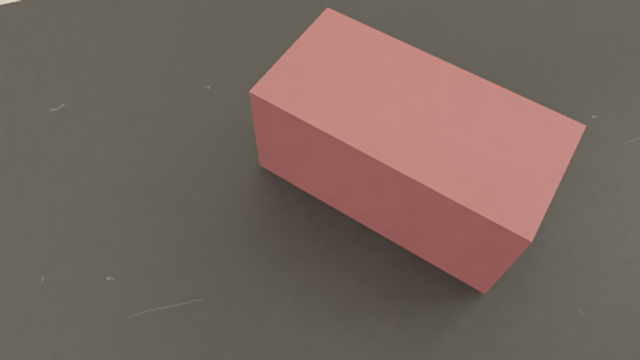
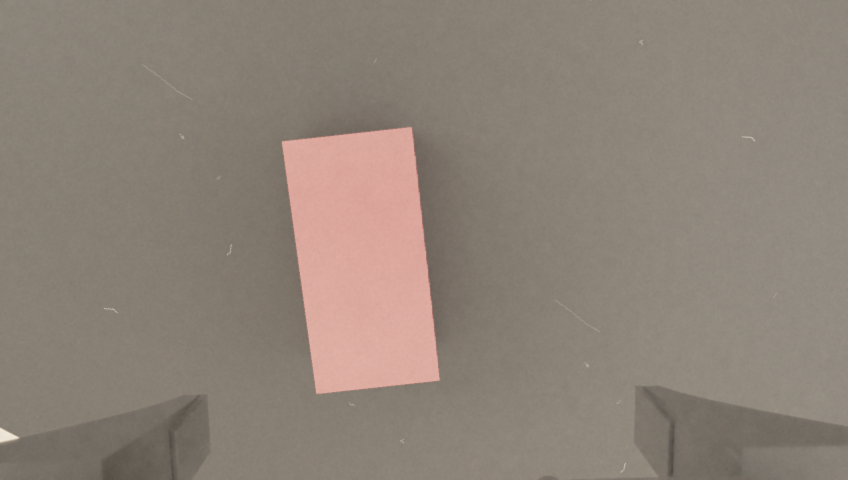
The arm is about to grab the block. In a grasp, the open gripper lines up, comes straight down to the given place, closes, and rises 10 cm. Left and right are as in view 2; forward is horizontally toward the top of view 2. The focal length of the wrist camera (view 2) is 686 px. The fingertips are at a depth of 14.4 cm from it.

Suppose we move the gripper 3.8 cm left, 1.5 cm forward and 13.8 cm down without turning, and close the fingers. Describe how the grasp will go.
It's held firmly, and lifts cleanly.
